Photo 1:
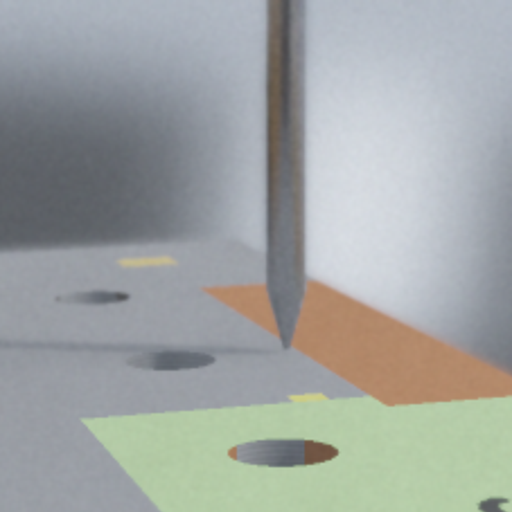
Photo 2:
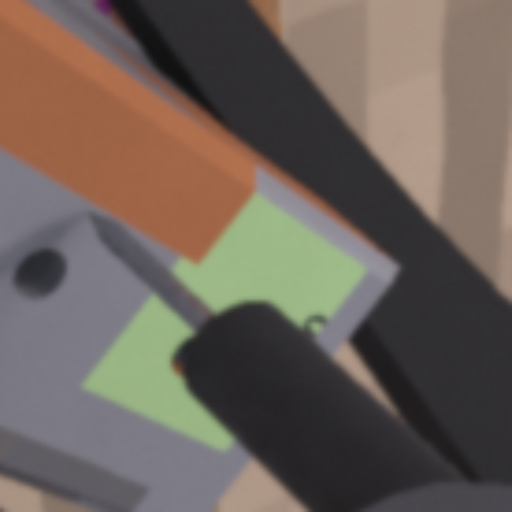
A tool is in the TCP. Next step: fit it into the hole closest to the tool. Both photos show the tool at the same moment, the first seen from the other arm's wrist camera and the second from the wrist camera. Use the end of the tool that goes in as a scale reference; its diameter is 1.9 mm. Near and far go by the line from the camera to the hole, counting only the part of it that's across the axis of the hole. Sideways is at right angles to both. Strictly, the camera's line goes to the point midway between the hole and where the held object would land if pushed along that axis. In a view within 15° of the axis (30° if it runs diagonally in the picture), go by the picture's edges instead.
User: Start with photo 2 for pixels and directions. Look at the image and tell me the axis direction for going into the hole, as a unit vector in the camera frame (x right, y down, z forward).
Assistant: [-0.66, -0.58, 0.47]

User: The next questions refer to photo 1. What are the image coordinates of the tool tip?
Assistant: (286, 349)

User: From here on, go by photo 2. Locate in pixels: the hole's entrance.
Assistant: (40, 274)

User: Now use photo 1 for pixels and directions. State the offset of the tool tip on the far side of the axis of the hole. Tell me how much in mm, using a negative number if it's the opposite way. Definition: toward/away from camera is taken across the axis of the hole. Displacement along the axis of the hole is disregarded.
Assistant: 1.5

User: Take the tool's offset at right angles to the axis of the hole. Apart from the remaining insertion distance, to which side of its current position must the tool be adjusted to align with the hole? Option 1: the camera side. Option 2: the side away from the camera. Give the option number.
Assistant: 1

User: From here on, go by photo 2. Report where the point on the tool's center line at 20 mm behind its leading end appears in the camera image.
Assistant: (249, 365)

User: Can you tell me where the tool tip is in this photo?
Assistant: (89, 212)

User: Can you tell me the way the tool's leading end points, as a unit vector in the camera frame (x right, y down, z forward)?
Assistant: [-0.66, -0.58, 0.47]

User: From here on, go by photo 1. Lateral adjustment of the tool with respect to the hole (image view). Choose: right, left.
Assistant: Left

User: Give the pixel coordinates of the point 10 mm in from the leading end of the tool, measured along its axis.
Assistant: (285, 135)

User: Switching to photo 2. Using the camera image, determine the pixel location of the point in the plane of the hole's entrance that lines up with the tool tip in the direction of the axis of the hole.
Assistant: (88, 211)

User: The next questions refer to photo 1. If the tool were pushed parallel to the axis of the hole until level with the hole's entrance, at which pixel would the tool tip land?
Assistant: (286, 352)

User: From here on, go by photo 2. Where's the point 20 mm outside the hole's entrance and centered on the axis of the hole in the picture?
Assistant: (195, 431)

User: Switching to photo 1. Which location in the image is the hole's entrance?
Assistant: (170, 360)
